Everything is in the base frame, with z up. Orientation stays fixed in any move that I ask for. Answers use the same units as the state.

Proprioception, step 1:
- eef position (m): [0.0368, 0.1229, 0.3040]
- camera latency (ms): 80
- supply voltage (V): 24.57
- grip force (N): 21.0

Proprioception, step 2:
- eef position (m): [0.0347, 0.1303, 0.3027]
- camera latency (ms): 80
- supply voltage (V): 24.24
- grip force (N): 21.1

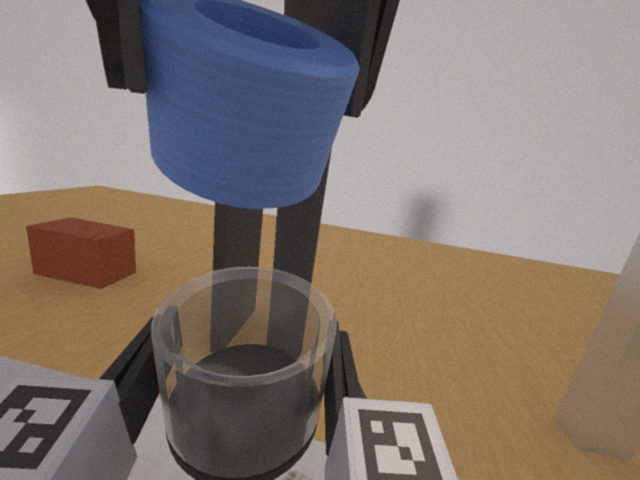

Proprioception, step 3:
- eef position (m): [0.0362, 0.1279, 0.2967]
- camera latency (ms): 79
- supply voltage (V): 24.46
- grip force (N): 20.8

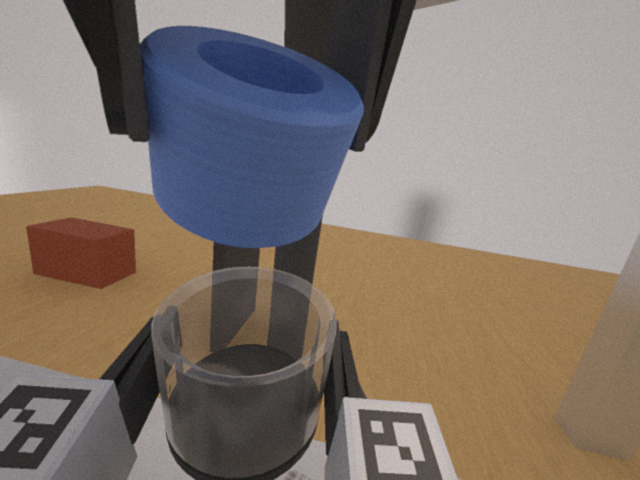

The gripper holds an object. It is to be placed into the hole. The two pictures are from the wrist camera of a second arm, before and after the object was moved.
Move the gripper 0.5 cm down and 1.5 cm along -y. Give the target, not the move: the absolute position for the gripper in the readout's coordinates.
[0.0362, 0.1129, 0.2917]
